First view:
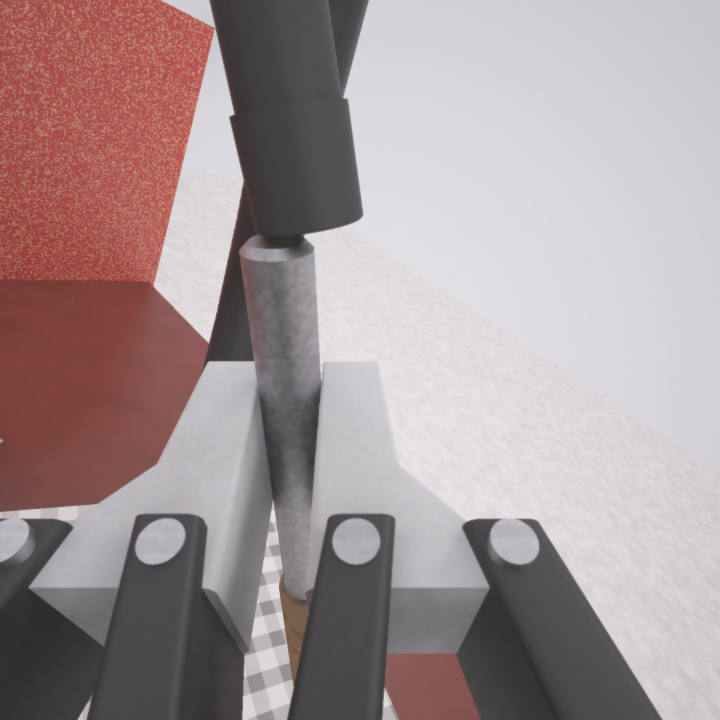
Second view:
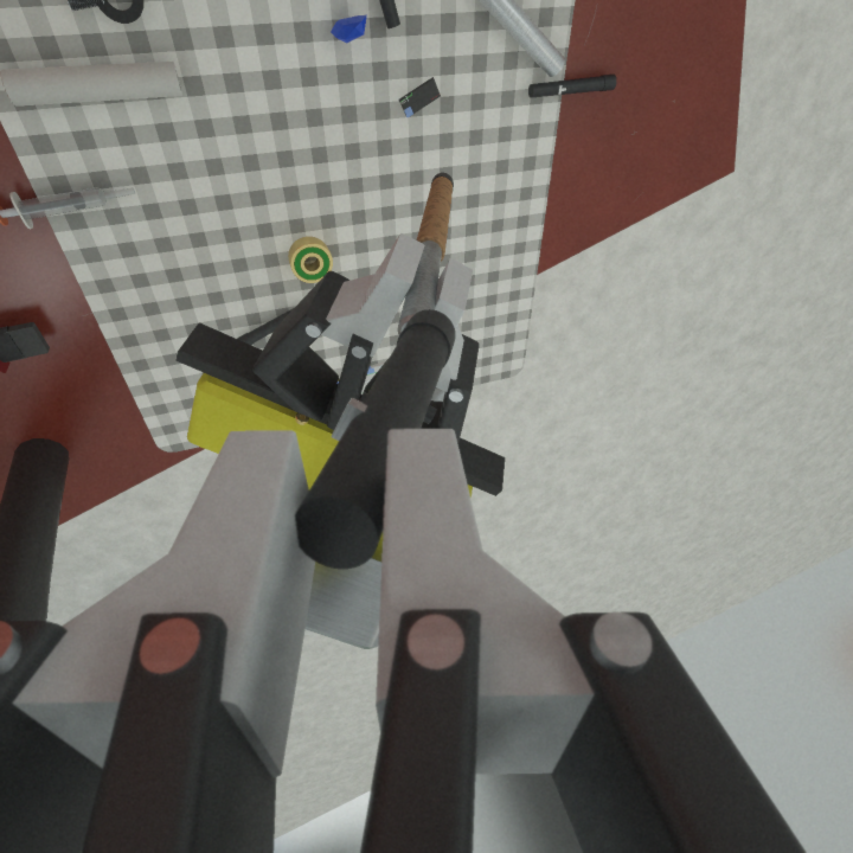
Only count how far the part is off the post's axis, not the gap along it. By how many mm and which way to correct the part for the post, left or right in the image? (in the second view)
4 mm left
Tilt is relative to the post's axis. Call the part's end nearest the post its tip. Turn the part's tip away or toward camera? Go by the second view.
toward
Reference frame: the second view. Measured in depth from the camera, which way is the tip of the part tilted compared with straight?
Away from the camera
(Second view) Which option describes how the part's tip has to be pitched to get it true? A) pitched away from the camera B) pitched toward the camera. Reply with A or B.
B
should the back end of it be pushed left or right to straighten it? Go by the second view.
right
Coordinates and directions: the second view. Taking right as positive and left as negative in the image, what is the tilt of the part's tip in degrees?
6°
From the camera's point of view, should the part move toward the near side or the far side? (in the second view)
Toward the far side.
